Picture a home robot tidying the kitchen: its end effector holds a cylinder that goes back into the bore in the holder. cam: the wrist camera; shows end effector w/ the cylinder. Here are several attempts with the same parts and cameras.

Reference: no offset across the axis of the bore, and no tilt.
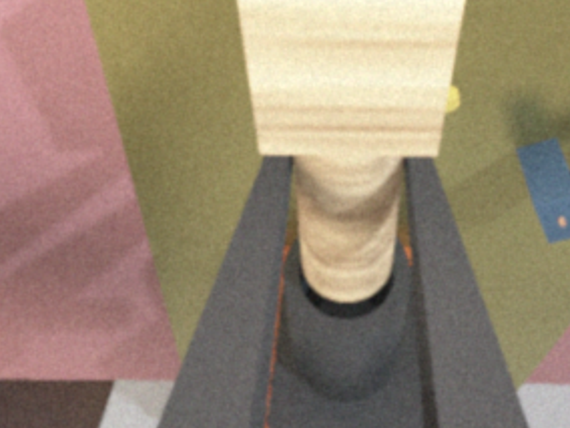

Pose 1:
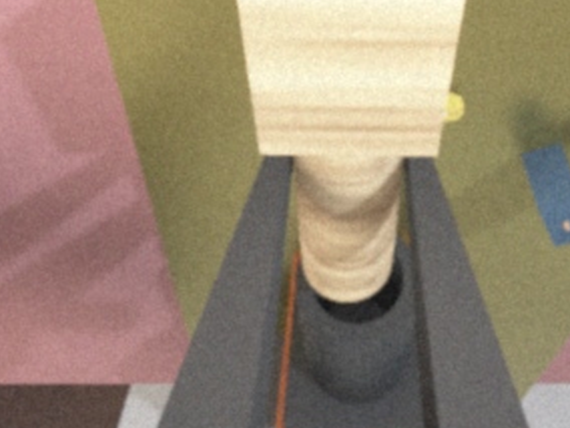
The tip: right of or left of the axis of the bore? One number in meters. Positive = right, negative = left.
-0.0030
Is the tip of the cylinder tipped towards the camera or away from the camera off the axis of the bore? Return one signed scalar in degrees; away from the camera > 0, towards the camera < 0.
0
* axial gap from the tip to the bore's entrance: 0.0117 m

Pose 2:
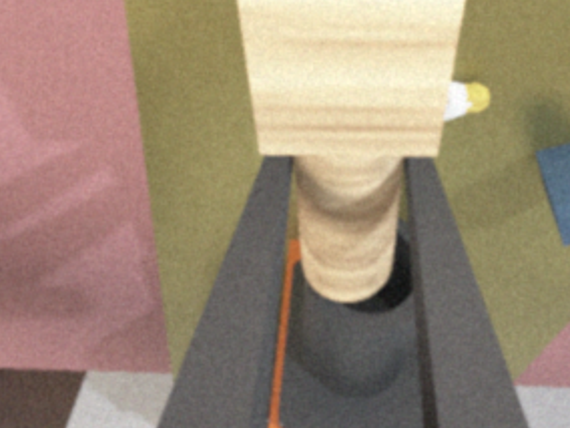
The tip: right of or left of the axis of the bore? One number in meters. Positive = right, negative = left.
-0.0071
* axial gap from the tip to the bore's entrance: 0.0033 m

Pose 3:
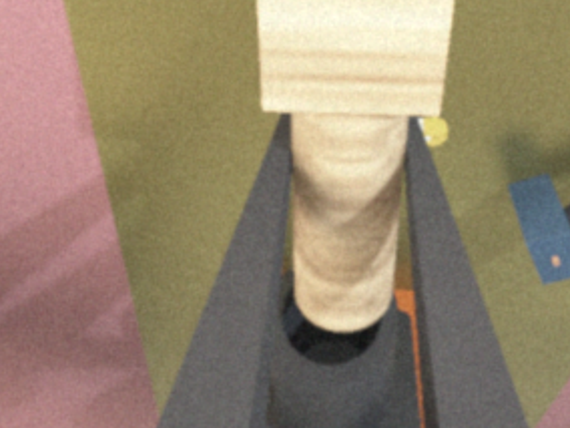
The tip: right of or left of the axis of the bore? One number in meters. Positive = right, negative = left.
+0.0031
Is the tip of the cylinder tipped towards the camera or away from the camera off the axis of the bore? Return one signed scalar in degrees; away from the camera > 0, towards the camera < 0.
-9
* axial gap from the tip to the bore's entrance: 0.0135 m

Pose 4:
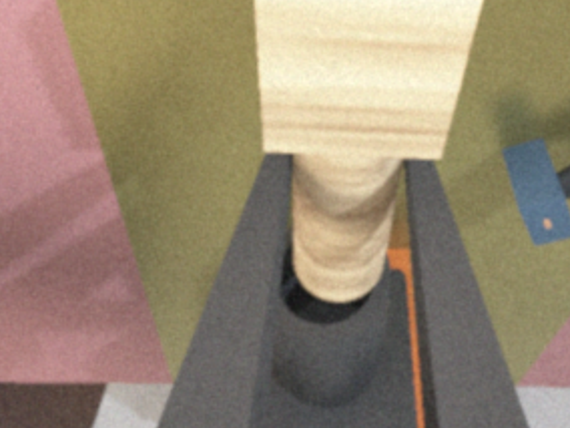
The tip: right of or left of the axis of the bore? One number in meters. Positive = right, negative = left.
+0.0039
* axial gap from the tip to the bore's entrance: 0.0033 m

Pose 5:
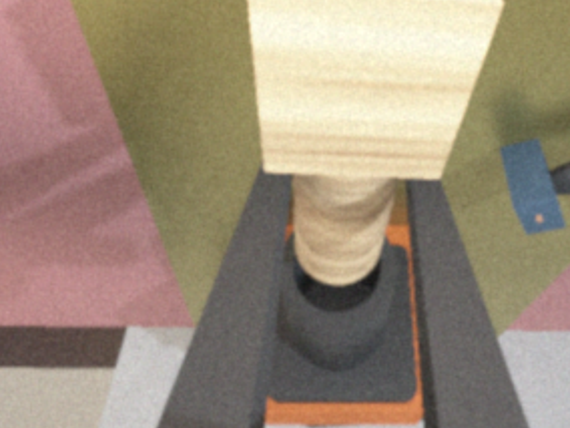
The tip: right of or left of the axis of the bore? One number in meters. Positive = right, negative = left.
+0.0003
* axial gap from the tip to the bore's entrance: 0.0165 m

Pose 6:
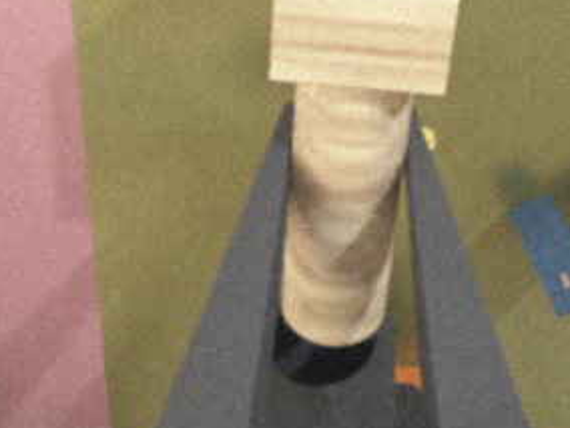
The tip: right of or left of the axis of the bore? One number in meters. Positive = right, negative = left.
+0.0033
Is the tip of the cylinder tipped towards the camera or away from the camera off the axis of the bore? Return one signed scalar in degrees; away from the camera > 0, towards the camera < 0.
+1
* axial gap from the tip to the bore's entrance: 0.0091 m

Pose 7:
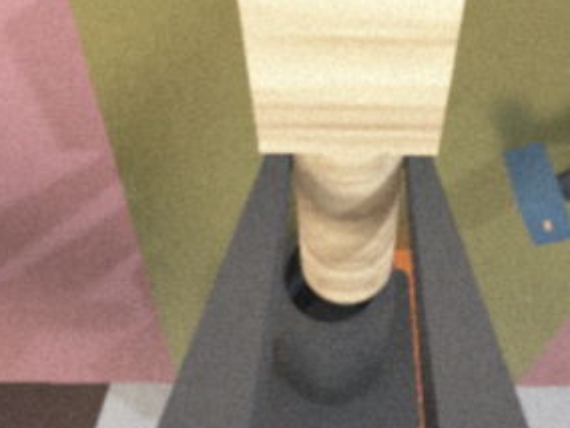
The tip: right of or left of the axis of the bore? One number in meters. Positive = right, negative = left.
+0.0045
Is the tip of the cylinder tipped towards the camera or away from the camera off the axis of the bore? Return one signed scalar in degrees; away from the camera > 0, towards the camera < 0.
0
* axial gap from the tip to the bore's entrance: 0.0076 m
